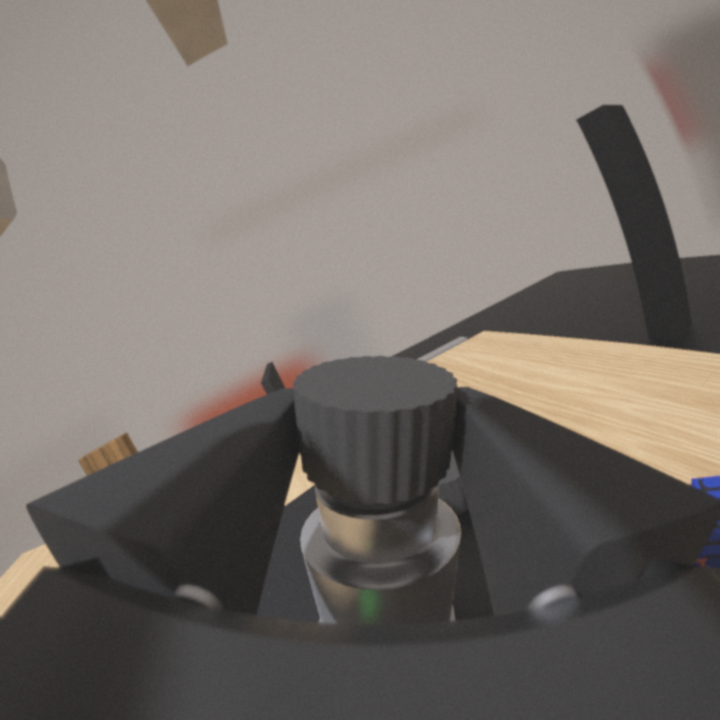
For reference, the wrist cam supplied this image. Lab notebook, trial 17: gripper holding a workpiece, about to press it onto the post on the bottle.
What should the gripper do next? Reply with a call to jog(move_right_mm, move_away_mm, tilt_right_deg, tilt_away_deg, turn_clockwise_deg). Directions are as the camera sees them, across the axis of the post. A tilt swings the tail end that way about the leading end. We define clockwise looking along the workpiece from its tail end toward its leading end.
jog(-0.3, 3.4, -4, 3, 0)
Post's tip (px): (376, 478)
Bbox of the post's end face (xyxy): [317, 450, 436, 515]
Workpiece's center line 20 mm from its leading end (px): (375, 394)
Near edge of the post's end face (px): (378, 515)
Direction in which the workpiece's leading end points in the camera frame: [0.02, 0.96, 0.28]
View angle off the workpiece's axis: 58 degrees
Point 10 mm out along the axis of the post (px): (374, 451)

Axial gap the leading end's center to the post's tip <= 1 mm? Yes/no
No
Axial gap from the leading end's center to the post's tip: 10 mm
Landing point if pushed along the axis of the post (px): (377, 484)
